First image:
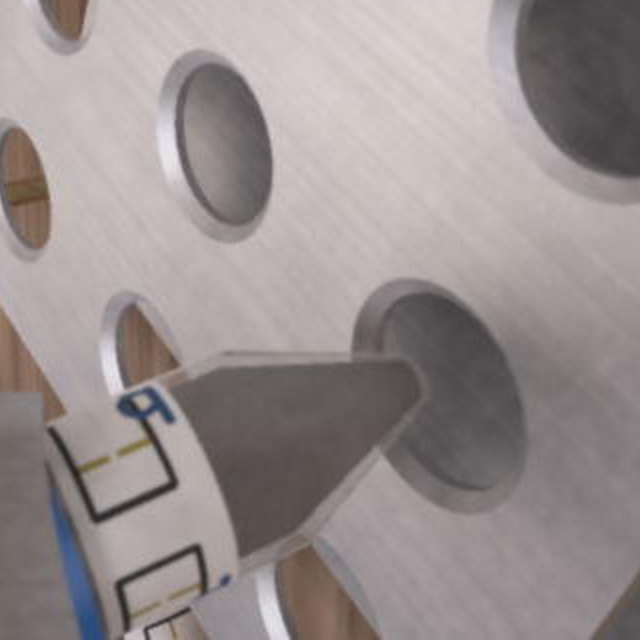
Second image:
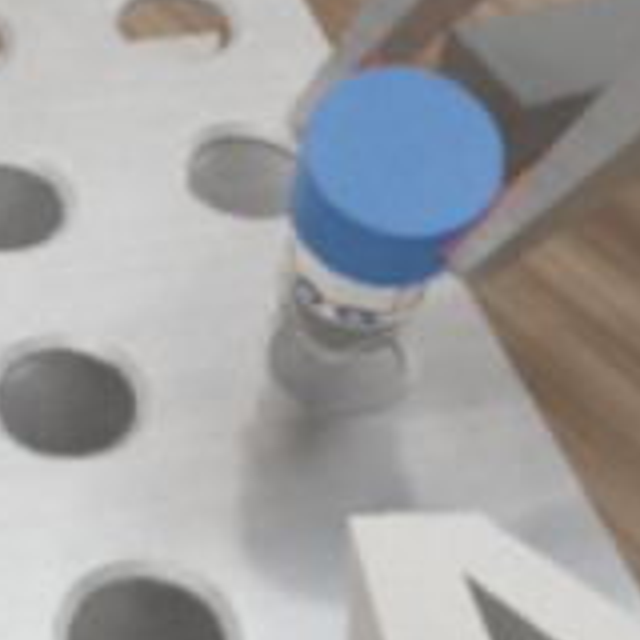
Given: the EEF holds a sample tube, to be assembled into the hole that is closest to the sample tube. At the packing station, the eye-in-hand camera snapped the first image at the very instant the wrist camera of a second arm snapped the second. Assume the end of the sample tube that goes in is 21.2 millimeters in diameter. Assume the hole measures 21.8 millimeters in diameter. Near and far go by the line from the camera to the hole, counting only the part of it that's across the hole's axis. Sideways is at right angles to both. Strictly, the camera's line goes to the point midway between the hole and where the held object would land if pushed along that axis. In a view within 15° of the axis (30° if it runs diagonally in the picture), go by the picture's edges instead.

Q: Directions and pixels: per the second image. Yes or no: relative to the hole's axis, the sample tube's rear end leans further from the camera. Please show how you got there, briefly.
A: Tip at [324, 347]
50 mm back along its center line: [393, 173]
If it were straight, that would be at [390, 92]
The difference has a component of 65.3 px nearer to the camera
At about 4.71 px/mm, that's 65.3 / 4.71 = 13.9 mm
Its rear end leans asin(13.9 / 50) = 16° that way, so its tip points further from the camera
=> No

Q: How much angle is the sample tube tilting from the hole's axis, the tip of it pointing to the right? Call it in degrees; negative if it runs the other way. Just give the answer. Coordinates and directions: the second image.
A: -4
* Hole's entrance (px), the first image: [432, 395]
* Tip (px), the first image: [415, 376]
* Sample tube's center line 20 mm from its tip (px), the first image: [252, 450]
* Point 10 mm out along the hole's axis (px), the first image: [362, 422]
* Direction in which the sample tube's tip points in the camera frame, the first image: [0.91, -0.32, 0.28]
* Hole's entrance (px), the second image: [338, 353]
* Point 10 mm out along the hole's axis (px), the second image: [350, 308]
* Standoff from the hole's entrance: 0.9 mm
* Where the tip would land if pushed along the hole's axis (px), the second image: [323, 351]
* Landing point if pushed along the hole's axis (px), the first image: [421, 374]

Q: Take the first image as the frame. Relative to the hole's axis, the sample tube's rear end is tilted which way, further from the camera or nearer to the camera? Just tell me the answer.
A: Further

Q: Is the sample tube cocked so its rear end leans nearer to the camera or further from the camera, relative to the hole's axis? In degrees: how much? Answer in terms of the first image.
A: 16° further
